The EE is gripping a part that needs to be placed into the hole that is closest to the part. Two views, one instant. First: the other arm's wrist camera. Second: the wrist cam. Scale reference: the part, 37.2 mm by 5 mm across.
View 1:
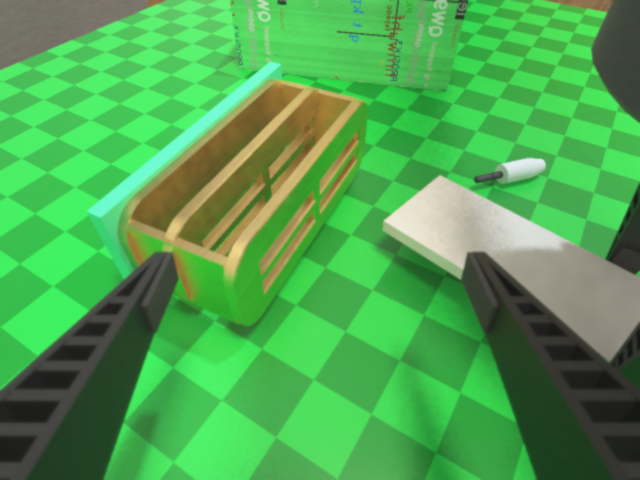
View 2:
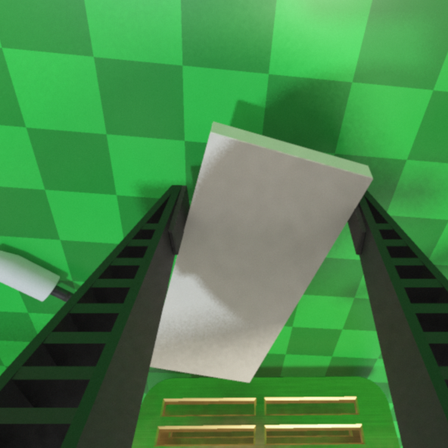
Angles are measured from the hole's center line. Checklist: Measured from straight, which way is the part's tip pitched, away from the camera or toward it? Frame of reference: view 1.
The tip is pitched 14.0° away from the camera.
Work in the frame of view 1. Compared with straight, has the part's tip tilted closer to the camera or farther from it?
Farther from the camera.
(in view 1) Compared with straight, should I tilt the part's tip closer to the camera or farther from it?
Closer to the camera.
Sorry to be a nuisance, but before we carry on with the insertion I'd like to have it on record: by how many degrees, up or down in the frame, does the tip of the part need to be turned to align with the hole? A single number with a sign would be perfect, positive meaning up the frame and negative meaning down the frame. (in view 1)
-11.6°
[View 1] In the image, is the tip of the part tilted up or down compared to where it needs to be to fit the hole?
up
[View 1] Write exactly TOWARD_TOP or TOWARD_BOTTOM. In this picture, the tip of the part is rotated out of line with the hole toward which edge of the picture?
TOWARD_TOP
